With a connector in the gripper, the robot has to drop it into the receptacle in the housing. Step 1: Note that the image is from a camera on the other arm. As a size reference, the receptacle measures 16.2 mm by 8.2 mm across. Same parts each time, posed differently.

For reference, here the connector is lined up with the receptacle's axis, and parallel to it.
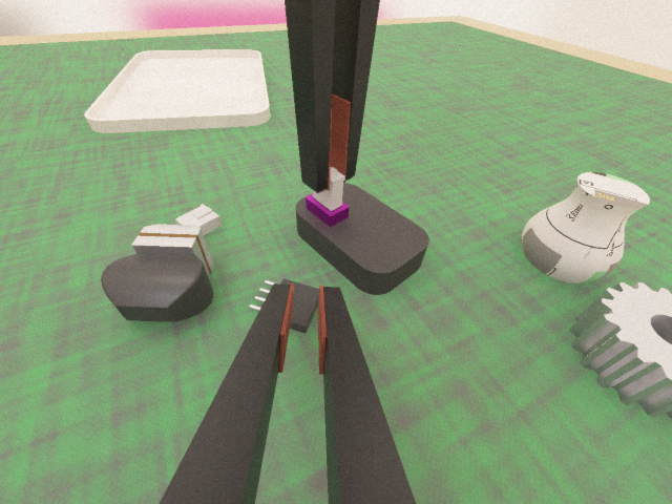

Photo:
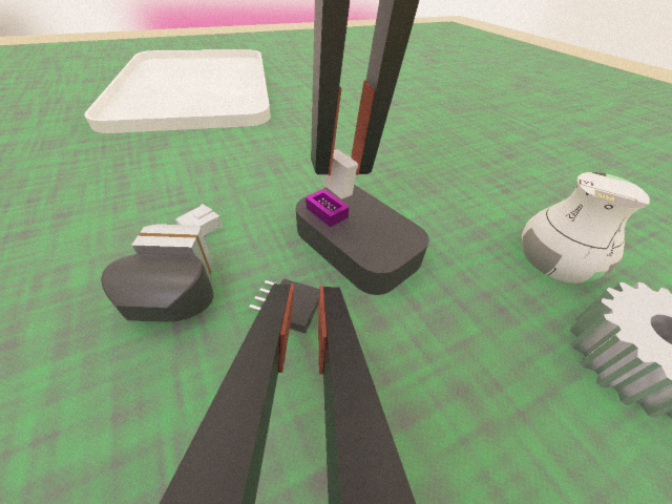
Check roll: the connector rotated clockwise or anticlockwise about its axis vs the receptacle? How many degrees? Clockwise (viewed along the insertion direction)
clockwise, 3°
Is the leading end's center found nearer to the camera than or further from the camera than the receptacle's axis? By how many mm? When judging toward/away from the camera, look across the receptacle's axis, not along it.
further, 3 mm
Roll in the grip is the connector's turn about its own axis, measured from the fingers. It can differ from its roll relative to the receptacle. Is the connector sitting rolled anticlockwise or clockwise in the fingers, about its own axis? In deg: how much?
anticlockwise, 26°
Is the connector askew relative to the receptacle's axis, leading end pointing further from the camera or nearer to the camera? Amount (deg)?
nearer, 2°
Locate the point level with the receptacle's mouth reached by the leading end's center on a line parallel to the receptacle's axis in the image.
(337,199)

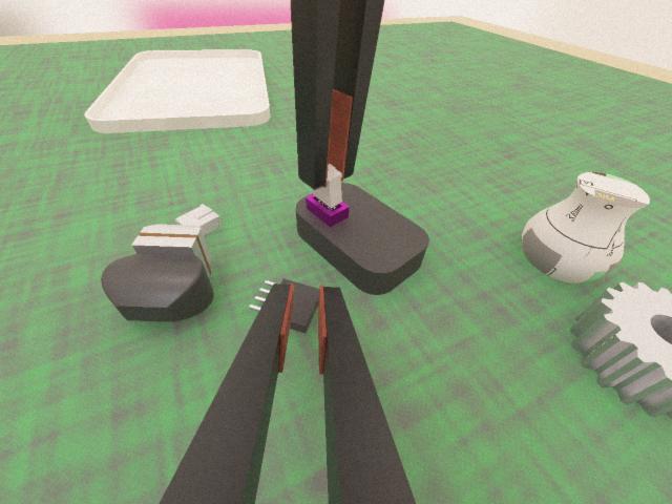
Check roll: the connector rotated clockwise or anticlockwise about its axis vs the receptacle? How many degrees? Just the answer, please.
0°
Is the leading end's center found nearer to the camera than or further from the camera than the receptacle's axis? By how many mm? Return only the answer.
0 mm
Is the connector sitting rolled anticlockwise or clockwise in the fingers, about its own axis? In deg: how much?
0°
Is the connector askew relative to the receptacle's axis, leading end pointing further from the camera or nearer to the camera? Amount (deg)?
further, 6°
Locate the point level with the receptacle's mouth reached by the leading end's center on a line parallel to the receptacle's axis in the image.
(327,202)

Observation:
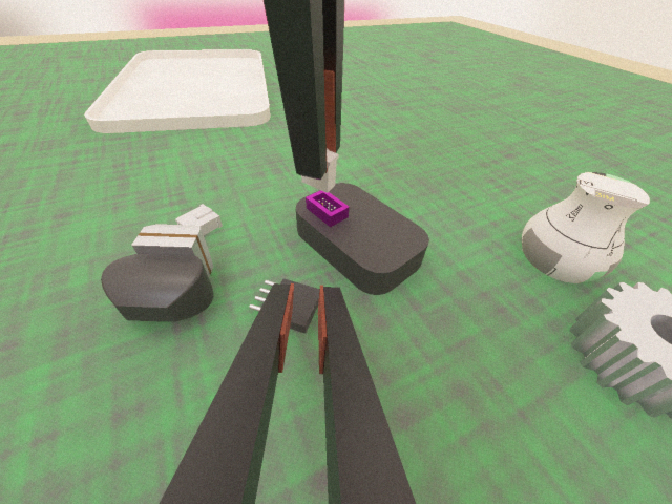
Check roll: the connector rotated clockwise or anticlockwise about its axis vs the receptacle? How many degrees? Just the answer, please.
anticlockwise, 18°
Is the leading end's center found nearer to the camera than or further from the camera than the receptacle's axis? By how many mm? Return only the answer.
nearer, 1 mm
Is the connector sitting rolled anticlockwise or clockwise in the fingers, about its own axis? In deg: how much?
clockwise, 12°
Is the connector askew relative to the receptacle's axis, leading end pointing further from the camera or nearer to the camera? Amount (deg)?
further, 5°
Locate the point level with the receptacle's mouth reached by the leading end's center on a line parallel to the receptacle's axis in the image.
(318,202)

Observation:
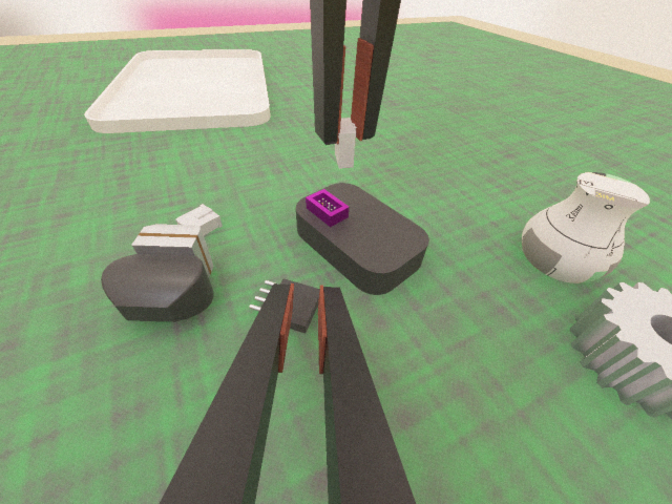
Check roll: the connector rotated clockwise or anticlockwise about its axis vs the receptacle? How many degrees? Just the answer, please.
clockwise, 34°
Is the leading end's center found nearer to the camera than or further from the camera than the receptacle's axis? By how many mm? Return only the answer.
further, 10 mm
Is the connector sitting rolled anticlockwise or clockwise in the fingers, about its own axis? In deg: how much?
clockwise, 15°
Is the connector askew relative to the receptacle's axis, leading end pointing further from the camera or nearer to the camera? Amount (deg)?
0°
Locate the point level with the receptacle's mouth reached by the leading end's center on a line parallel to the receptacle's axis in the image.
(341,191)

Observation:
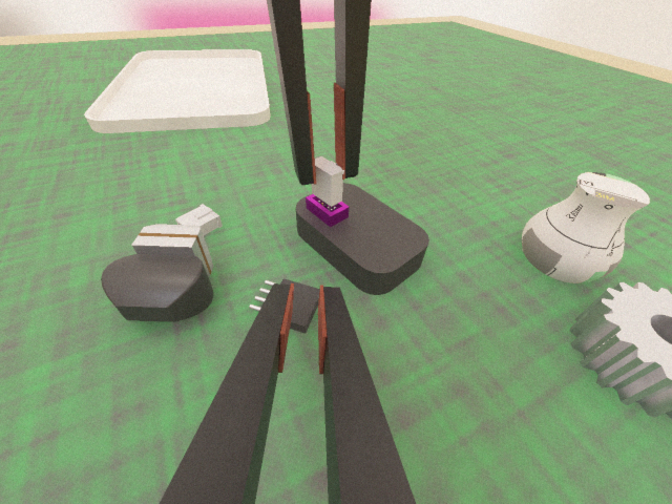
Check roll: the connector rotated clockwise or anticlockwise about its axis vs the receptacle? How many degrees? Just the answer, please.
anticlockwise, 1°
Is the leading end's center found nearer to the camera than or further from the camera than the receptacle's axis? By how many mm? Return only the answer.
nearer, 3 mm
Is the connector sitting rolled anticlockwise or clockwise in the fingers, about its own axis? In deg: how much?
anticlockwise, 26°
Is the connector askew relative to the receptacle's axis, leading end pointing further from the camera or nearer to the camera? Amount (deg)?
0°
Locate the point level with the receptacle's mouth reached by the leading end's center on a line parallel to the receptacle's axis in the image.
(326,205)

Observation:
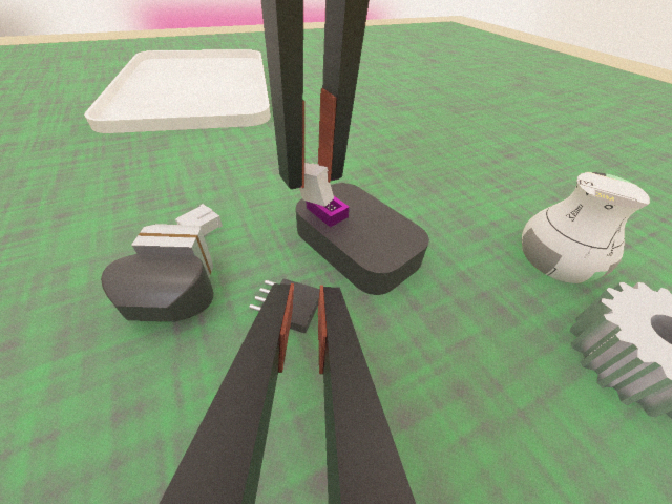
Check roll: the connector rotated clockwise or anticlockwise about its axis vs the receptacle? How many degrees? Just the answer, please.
anticlockwise, 12°
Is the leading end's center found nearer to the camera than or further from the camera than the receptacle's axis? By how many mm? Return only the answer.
nearer, 3 mm
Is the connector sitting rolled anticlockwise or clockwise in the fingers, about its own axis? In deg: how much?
anticlockwise, 24°
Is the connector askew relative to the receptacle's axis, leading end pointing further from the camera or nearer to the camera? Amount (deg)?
nearer, 1°
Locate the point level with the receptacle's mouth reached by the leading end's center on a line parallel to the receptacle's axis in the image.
(318,204)

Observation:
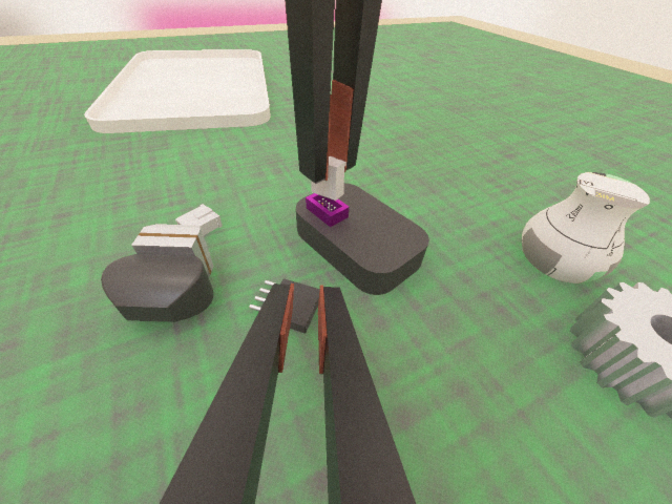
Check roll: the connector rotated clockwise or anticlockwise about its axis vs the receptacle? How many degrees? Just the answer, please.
anticlockwise, 15°
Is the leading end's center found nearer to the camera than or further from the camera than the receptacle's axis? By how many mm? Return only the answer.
0 mm
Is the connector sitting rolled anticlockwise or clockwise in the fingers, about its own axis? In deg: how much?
anticlockwise, 15°
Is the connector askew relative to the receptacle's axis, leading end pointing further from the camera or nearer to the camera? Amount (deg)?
nearer, 6°
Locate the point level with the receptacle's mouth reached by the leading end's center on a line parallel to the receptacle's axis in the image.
(327,202)
